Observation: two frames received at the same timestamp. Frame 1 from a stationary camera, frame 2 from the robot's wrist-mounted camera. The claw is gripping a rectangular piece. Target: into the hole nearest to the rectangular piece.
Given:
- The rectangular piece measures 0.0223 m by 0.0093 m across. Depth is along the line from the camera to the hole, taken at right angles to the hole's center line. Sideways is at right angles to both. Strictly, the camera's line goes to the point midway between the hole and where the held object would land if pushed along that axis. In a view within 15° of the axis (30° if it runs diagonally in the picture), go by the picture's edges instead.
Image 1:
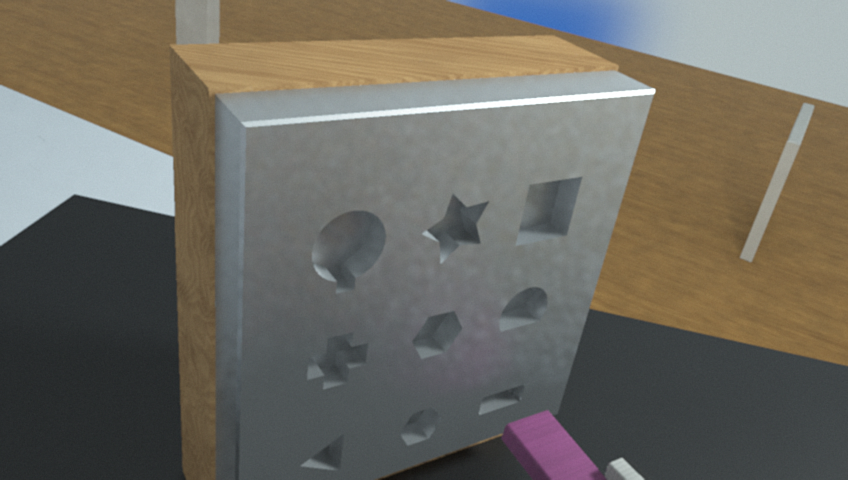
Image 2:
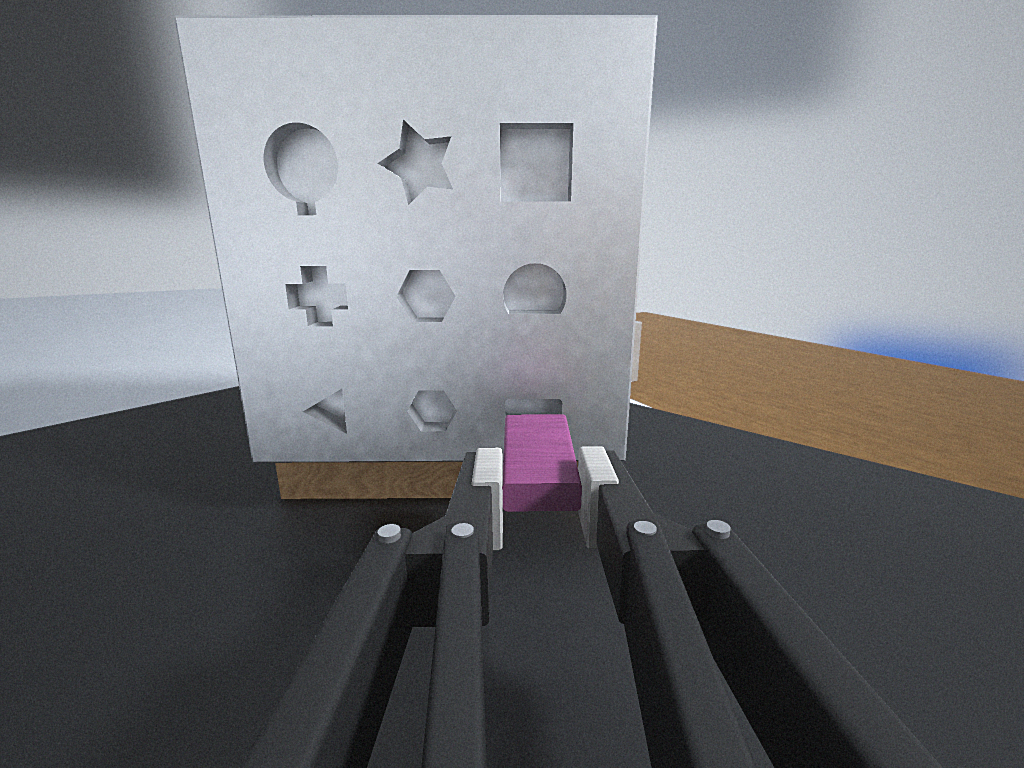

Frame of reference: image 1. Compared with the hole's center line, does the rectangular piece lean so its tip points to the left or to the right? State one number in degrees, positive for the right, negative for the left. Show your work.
Tip at x=525, y=424
20 mm back along its center line: x=554, y=461
If it were straight, that would be at x=556, y=458
The difference has a component of 3.1 px to the left
At about 2.58 px/mm, that's 3.1 / 2.58 = 1.2 mm
Its back end leans asin(1.2 / 20) = 3° that way, so its tip points to the right
So: 3
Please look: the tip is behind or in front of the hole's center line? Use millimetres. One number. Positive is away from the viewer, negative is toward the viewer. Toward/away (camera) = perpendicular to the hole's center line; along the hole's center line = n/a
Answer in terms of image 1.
0.1
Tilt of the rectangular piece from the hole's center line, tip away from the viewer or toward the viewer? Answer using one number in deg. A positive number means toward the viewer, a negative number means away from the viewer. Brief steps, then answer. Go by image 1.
If it were straight, the rectangular piece would be seen about 60° from end-on
It's seen about 63° from end-on
Its back end leans 63 - 60 = 3° away from the viewer, so its tip points toward the viewer
So: 3
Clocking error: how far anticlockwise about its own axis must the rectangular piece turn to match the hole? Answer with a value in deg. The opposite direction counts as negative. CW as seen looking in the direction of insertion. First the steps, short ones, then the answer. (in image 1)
Across its tip, its midline runs from x=503, y=432 to x=546, y=417
Matched to the hole, that would run from x=503, y=432 to x=546, y=417
So it's rolled about 0°
So: 0
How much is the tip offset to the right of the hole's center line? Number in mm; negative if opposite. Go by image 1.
-0.1
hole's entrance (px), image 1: x=502, y=399
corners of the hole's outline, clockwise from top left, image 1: x=482, y=397, x=525, y=383, x=520, y=401, x=478, y=415
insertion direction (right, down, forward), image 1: [-0.51, -0.49, 0.70]
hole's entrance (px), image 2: x=533, y=410
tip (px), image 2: x=535, y=426
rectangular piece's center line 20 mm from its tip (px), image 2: x=538, y=453
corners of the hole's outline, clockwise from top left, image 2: x=504, y=399, x=562, y=398, x=561, y=421, x=505, y=422
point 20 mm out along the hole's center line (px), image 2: x=536, y=430
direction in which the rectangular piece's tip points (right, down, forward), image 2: [0.00, -0.37, 0.93]
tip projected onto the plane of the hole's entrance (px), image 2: x=533, y=410
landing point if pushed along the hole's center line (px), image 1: x=502, y=399
